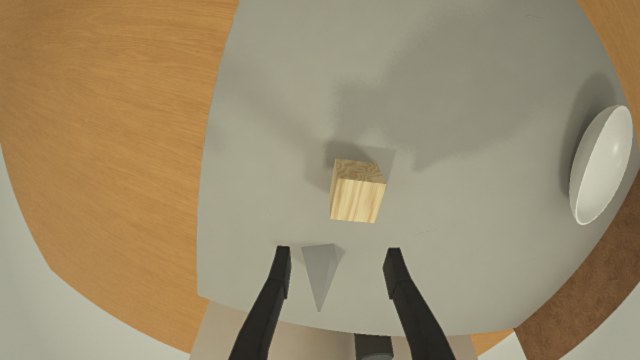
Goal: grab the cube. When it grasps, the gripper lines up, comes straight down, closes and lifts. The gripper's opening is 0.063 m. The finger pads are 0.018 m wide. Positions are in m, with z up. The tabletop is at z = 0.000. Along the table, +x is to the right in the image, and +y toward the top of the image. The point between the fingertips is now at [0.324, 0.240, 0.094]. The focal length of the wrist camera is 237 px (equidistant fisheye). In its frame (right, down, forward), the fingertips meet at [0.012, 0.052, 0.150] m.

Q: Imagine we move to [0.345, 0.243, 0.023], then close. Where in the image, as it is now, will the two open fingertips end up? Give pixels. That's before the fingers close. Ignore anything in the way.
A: [323, 196] and [392, 198]

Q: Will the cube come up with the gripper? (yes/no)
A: yes

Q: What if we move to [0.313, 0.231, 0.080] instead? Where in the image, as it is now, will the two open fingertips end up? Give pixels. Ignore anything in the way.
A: [279, 250] and [364, 253]

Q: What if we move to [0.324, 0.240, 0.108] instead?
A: [288, 273] and [388, 273]

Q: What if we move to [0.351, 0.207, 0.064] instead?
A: [329, 258] and [401, 257]

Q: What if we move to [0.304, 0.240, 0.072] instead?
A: [267, 234] and [353, 237]
